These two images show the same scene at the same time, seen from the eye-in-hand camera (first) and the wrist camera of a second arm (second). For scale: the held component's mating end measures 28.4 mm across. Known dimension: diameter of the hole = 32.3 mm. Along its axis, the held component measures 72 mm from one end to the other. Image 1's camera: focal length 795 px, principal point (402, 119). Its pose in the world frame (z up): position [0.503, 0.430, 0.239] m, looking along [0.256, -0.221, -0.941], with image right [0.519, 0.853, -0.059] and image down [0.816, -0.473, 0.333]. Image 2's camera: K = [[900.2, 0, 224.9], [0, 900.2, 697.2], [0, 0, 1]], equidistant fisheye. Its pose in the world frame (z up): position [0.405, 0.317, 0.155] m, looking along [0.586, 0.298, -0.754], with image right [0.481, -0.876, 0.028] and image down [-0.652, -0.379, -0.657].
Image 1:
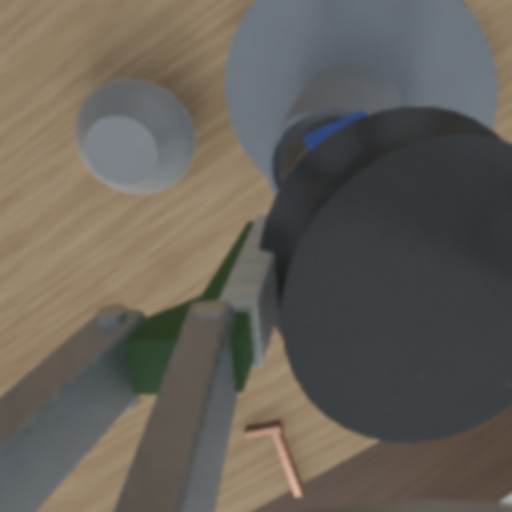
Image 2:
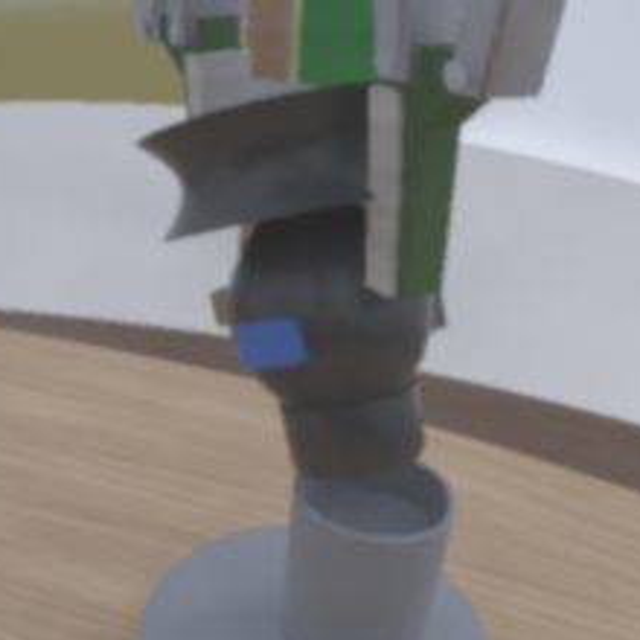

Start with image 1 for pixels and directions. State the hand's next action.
Tilt the held component's back end 21° left and 12° to the far side, pivoting on its tip. Move the held component 4.5 mm to the far side. Then push it straight in.
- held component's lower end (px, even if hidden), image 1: (334, 168)
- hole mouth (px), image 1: (331, 170)
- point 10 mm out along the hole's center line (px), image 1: (325, 185)
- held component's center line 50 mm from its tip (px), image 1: (401, 244)
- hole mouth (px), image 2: (375, 490)
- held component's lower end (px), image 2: (359, 458)
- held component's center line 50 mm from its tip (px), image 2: (309, 220)
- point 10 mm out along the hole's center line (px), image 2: (382, 451)
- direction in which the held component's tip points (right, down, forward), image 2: [0.23, 0.84, 0.49]
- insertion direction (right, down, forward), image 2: [-0.03, 0.66, 0.75]
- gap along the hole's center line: 8.1 mm
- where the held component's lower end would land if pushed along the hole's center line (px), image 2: (355, 489)
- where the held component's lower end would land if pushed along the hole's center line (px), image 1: (338, 156)
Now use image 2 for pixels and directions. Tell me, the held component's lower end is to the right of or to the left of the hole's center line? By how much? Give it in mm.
left, 4.4 mm
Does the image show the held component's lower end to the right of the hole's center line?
no
